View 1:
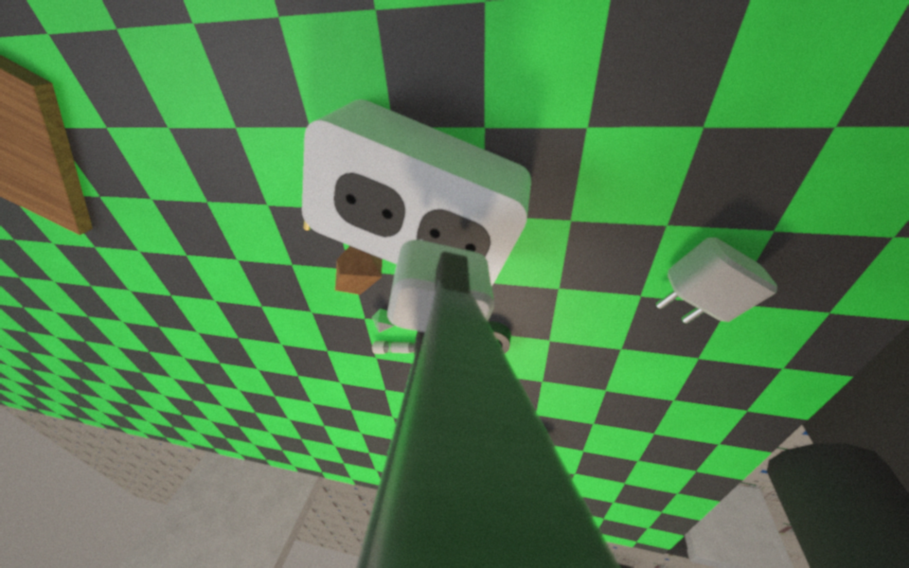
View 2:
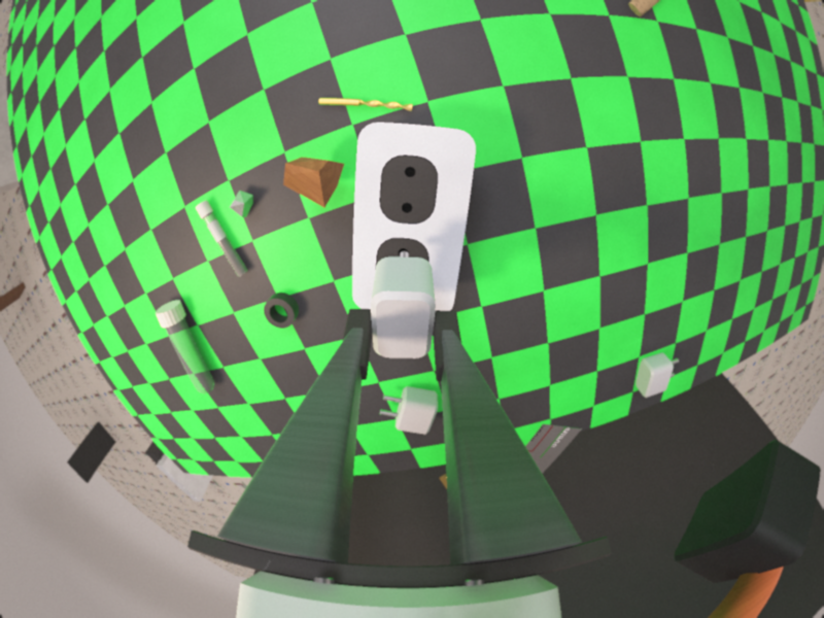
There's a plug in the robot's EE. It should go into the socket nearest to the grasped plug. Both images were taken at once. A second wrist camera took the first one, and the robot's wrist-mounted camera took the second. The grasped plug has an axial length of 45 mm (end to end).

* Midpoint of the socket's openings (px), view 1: (452, 240)
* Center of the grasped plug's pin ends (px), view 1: (441, 247)
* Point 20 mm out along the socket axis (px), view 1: (443, 263)
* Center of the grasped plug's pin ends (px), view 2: (403, 270)
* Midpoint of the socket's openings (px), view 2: (401, 269)
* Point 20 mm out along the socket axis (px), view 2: (399, 283)
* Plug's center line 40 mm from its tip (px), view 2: (402, 323)
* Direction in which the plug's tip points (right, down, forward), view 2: [-0.01, -0.65, 0.76]
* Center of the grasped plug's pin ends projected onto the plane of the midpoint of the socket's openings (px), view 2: (404, 263)
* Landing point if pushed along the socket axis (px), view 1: (446, 235)
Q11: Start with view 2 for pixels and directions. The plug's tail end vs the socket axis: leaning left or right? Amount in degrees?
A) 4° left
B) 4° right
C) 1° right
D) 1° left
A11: B
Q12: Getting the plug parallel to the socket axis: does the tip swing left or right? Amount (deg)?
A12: Right, 4°
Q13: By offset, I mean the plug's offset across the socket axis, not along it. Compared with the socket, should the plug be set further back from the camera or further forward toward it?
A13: Further back
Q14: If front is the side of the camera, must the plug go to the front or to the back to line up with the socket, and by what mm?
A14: To the back, 4 mm.
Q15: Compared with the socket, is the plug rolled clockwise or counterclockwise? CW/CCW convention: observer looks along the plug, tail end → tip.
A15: Counterclockwise
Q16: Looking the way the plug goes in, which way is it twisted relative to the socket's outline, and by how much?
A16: Counterclockwise, 3°
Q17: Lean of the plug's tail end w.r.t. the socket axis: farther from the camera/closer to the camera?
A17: Farther
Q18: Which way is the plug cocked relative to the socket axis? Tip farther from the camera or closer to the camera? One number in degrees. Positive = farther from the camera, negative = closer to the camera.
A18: -12
